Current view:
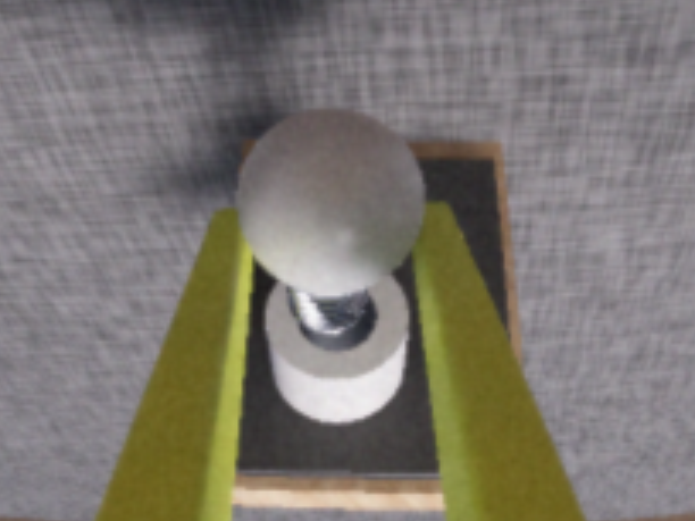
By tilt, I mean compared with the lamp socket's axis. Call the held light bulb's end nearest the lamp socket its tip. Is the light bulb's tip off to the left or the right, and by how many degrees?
The left, 2°

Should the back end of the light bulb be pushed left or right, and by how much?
Left, 2°

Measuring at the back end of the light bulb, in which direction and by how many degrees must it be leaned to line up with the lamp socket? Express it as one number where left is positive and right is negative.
+2°

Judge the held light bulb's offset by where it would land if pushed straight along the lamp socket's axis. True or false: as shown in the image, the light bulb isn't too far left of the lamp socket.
False

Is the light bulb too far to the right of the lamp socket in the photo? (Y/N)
N
